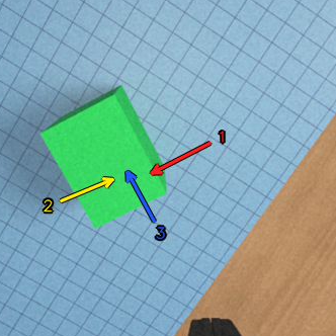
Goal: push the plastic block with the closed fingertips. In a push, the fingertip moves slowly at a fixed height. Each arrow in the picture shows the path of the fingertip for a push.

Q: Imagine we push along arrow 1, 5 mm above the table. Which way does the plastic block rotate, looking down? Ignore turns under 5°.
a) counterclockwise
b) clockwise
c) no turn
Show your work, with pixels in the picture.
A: The push goes from (209, 143) to (152, 172).
In the picture, it goes mostly left.
The center of mass is at (109, 152). Projected to the push's height, it's at (112, 144).
The push's line passes below the center of mass.
Pushing left, below the center of mass, turns it clockwise.
Answer: b
